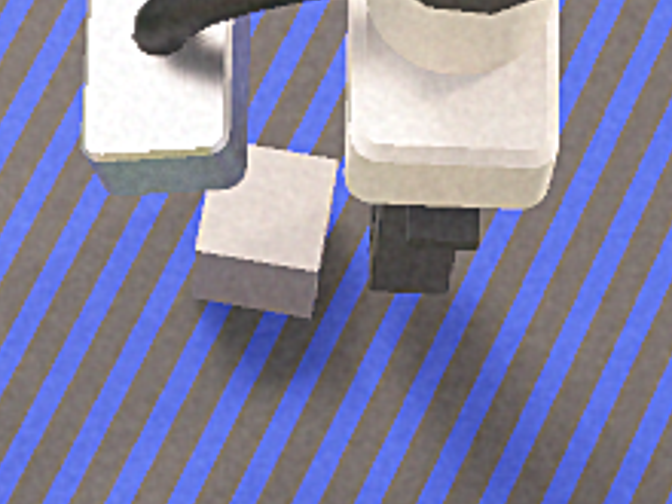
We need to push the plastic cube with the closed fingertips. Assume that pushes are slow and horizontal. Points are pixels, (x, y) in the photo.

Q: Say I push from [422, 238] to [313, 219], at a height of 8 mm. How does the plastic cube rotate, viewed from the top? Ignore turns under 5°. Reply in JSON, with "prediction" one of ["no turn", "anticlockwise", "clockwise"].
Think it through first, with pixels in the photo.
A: In the photo, it goes mostly left.
The center of mass is at [264, 229]. Projected to the push's height, it's at [263, 242].
The push's line passes above the center of mass.
Pushing left, above the center of mass, turns it counterclockwise.
Answer: {"prediction": "anticlockwise"}
